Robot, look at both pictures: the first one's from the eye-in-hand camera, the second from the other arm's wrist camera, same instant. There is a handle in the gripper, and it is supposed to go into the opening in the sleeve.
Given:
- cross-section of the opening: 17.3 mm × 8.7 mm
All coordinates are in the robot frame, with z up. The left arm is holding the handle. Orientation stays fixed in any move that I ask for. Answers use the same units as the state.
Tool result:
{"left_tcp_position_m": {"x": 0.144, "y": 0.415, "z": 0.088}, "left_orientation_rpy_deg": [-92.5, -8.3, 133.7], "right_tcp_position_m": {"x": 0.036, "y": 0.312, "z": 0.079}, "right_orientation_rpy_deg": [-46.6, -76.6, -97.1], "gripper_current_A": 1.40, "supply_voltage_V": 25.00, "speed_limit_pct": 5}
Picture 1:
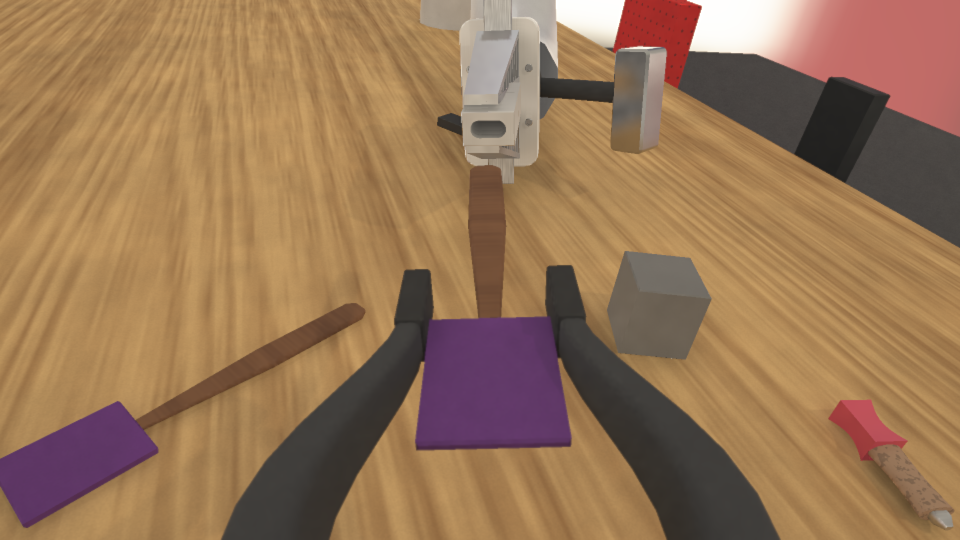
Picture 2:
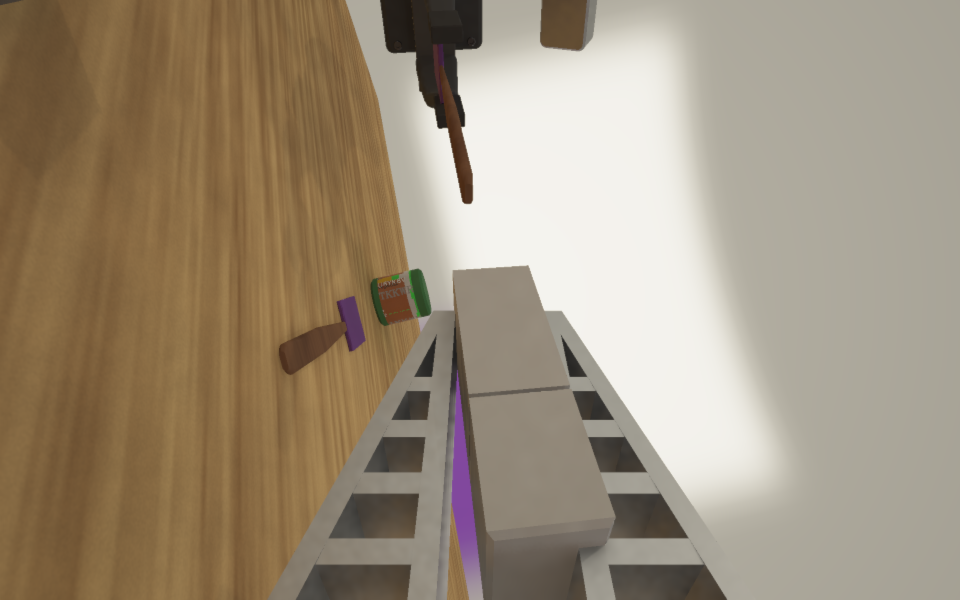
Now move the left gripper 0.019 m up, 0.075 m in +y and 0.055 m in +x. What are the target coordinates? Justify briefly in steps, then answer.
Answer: Now at {"x": 0.144, "y": 0.415, "z": 0.088}
Move by {"x": 0.055, "y": 0.075, "z": 0.019}
x: 0.144 + 0.055 = 0.199
y: 0.415 + 0.075 = 0.490
z: 0.088 + 0.019 = 0.107
So: {"x": 0.199, "y": 0.490, "z": 0.107}
